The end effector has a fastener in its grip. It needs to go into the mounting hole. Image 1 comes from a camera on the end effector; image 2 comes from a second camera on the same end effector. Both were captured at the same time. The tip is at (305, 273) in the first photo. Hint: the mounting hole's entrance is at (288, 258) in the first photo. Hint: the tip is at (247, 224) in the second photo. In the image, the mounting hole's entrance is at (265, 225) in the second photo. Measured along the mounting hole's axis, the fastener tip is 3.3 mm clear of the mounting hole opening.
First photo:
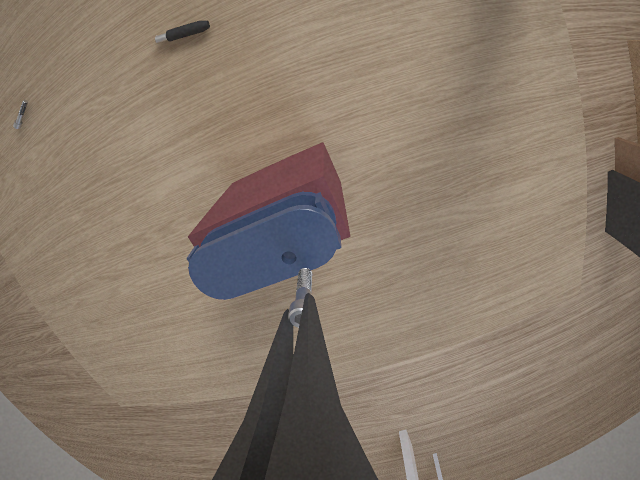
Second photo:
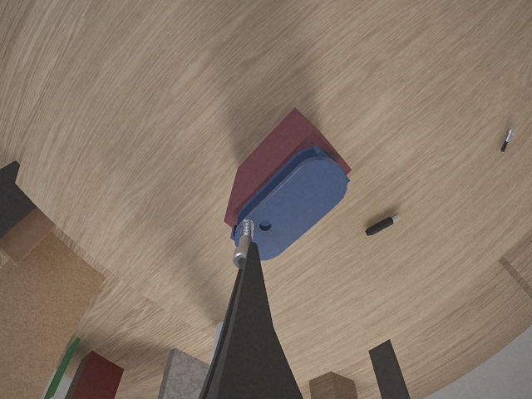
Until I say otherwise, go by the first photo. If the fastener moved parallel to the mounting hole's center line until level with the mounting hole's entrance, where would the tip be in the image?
(305, 270)

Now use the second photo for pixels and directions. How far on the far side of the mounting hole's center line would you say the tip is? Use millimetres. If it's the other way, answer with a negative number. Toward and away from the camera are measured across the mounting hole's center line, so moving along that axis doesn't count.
-2.9

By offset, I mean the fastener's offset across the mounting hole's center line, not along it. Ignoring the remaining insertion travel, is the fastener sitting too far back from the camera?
No.

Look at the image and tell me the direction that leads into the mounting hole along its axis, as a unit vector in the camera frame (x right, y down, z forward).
[-0.01, -0.44, 0.90]

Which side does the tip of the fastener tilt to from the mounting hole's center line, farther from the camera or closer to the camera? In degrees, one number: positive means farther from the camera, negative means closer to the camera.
0

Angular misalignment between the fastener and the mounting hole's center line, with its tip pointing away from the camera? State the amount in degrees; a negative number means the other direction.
0

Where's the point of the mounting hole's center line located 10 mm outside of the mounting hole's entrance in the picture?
(265, 234)

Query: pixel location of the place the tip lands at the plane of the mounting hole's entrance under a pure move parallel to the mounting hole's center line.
(248, 221)

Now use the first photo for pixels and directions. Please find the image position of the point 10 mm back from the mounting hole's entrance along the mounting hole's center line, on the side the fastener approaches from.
(287, 267)

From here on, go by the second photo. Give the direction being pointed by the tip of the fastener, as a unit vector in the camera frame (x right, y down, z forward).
[-0.01, -0.44, 0.90]

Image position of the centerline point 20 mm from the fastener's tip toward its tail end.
(245, 241)

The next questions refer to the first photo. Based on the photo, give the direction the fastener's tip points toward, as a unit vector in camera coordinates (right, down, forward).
[0.00, -0.44, 0.90]
